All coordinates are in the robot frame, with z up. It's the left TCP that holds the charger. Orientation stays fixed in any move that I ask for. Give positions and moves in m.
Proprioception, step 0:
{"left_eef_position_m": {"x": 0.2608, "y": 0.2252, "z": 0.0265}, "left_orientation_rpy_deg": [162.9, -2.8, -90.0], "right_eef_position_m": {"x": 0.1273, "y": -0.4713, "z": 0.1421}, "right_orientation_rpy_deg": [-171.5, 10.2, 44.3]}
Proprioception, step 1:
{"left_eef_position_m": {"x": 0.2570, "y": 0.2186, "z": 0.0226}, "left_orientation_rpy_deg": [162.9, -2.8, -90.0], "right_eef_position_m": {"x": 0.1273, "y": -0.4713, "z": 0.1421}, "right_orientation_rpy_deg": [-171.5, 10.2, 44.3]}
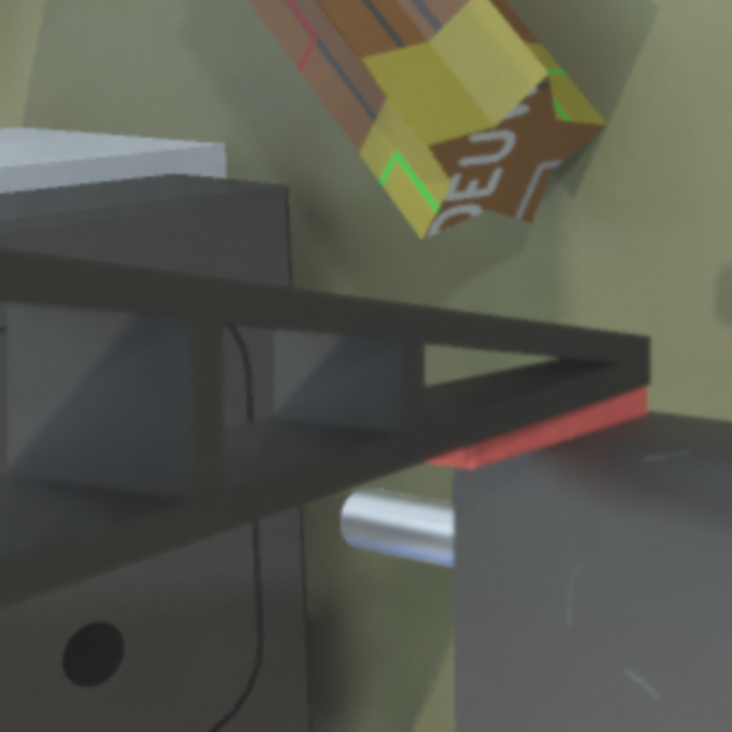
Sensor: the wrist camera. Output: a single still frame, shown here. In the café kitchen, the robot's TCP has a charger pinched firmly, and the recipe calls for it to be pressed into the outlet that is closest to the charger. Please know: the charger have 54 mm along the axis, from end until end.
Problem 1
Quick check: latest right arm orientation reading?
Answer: [-171.5, 10.2, 44.3]
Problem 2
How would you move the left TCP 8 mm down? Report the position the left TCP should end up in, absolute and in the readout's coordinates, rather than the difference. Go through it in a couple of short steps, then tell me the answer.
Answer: Now at {"x": 0.2570, "y": 0.2186, "z": 0.0226}
Move by {"x": 0.0000, "y": 0.0000, "z": -0.0080}
x: 0.2570 + 0.0000 = 0.2570
y: 0.2186 + 0.0000 = 0.2186
z: 0.0226 - 0.0080 = 0.0146
Answer: {"x": 0.2570, "y": 0.2186, "z": 0.0146}
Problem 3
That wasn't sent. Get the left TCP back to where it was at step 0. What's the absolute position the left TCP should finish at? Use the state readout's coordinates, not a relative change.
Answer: {"x": 0.2608, "y": 0.2252, "z": 0.0265}
